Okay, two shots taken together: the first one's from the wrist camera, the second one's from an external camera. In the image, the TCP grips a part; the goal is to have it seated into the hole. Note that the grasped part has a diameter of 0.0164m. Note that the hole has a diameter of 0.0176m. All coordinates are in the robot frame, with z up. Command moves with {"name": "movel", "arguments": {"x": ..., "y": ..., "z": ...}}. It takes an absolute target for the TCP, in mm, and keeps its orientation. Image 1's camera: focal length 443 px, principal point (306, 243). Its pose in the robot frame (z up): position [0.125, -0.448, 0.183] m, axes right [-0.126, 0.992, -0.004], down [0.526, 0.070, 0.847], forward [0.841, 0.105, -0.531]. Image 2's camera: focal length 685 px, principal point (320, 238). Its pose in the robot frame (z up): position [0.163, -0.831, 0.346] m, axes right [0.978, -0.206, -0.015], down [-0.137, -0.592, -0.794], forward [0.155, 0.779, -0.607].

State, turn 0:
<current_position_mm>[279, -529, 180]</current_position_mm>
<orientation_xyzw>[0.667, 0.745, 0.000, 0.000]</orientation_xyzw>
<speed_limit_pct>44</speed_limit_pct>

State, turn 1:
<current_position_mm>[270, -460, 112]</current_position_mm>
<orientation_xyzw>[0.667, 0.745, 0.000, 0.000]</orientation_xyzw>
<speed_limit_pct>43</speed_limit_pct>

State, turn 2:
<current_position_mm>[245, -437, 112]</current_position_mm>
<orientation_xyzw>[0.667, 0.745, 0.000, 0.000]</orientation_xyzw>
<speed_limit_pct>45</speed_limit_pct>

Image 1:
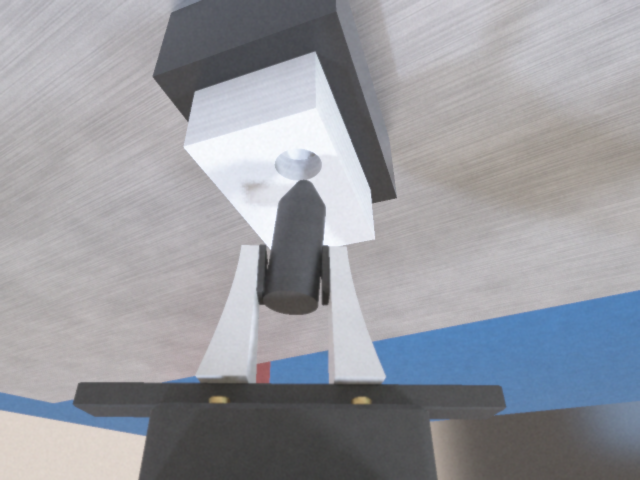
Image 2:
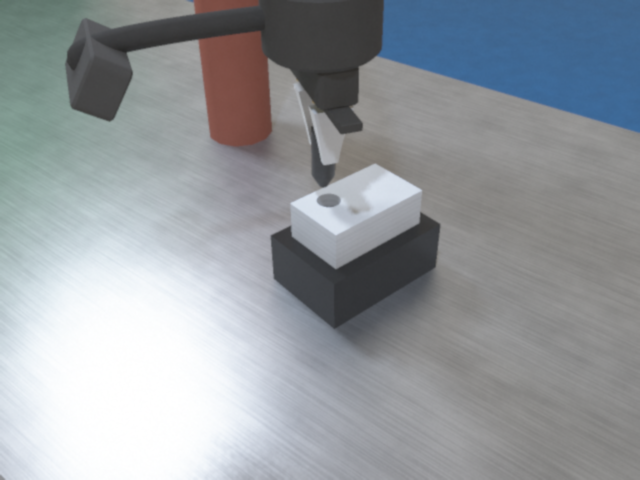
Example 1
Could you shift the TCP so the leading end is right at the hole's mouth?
{"name": "movel", "arguments": {"x": 248, "y": -439, "z": 100}}

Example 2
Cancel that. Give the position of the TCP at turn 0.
[279, -529, 180]

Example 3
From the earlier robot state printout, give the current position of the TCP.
[245, -437, 112]

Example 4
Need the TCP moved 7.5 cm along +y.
{"name": "movel", "arguments": {"x": 245, "y": -362, "z": 112}}
